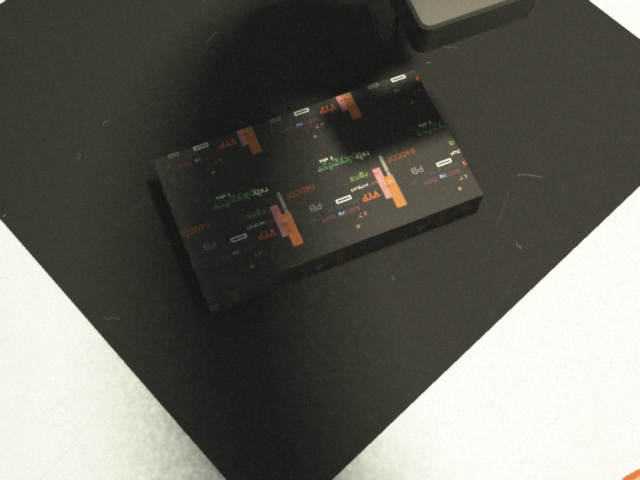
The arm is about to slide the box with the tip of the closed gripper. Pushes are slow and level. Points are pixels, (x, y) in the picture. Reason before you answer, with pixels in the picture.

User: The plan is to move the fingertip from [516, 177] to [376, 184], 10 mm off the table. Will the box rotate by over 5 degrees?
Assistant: Center of mass: [316, 186]
The line of the push goes through the center of mass.
That leaves almost no lever to turn it.
Answer: No.
